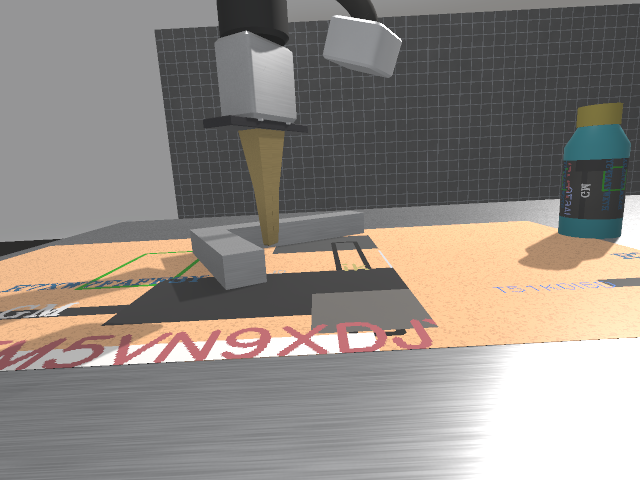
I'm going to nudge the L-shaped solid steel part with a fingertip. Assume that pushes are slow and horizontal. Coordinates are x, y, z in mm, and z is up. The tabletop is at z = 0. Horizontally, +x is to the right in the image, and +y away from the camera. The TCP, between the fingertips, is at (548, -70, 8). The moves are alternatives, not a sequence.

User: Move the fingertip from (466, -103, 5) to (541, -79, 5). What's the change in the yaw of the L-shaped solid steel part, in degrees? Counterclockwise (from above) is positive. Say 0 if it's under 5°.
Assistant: 13

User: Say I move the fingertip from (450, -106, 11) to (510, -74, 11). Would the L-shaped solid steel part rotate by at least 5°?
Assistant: No.

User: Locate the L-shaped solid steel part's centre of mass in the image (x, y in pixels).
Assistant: (266, 238)

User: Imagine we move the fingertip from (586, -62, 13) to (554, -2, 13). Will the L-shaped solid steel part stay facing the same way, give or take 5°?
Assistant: No

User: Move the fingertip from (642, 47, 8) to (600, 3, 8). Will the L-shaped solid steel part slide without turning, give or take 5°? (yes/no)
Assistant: yes

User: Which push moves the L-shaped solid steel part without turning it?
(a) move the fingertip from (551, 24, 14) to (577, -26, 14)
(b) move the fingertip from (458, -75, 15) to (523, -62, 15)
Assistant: (b)

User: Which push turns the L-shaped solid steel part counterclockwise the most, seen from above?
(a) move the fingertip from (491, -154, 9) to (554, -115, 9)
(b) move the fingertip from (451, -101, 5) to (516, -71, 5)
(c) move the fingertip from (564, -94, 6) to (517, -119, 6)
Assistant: (a)

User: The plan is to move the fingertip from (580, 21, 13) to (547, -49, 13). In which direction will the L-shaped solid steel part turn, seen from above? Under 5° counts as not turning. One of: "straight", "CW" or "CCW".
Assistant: CW

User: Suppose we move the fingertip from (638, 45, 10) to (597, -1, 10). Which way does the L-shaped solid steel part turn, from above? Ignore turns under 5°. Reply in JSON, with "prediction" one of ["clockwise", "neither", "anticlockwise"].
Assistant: {"prediction": "neither"}

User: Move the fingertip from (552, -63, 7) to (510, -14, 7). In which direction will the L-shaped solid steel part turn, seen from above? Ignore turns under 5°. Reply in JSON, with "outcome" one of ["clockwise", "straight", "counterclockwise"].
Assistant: {"outcome": "counterclockwise"}

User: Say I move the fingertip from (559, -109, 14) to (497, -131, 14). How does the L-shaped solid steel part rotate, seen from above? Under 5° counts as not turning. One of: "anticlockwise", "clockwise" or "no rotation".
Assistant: clockwise
